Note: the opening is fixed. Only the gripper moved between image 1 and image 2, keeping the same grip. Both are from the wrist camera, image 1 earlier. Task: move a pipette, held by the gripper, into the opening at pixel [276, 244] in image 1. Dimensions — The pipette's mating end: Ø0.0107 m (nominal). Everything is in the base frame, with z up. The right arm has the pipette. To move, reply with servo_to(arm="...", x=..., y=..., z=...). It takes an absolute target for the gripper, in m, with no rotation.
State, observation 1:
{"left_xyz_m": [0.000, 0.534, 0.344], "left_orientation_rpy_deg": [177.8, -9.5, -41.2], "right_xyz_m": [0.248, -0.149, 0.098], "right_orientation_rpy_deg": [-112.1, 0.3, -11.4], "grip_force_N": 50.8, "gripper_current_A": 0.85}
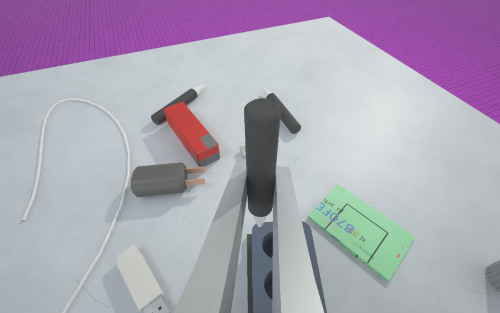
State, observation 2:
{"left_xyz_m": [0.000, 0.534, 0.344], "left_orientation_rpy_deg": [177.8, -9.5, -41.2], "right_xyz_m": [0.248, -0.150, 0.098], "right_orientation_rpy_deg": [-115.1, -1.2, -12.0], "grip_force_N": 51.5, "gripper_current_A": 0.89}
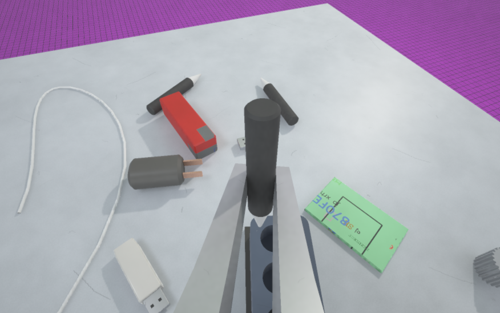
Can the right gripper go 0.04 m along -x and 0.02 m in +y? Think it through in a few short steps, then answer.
Now at [0.248, -0.150, 0.098]
Move by [-0.040, 0.020, 0.000]
x: 0.248 - 0.040 = 0.208
y: -0.150 + 0.020 = -0.130
z: 0.098 + 0.000 = 0.098
Answer: servo_to(arm="right", x=0.208, y=-0.130, z=0.098)
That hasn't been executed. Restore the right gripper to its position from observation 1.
servo_to(arm="right", x=0.248, y=-0.149, z=0.098)
